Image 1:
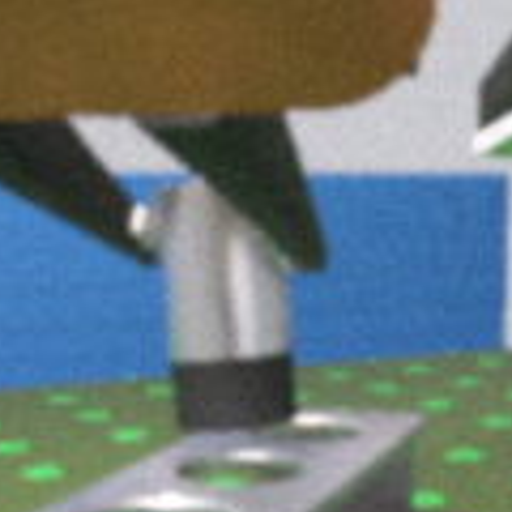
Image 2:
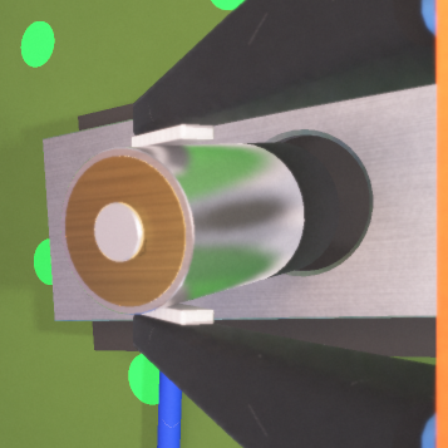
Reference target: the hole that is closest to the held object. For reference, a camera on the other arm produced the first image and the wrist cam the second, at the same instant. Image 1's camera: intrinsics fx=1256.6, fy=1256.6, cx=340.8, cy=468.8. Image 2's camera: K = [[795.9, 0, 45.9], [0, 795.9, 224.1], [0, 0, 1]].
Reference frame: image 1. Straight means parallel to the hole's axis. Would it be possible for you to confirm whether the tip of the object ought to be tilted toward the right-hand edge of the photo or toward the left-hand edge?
It ought to be tilted toward the left-hand edge.
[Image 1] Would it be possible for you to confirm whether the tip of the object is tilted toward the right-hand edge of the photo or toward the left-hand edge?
It is tilted toward the right-hand edge.
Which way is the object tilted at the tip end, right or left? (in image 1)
Right
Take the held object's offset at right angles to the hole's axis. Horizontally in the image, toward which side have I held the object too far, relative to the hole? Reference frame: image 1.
The left.
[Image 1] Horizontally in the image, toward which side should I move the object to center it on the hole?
The right.
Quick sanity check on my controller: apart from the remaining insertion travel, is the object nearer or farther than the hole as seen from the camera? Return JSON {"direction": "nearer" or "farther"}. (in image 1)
{"direction": "farther"}
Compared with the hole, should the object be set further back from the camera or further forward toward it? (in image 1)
Further forward
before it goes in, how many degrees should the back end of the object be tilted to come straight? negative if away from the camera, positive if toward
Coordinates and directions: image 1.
+4°
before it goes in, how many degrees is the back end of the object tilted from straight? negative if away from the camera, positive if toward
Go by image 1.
-4°
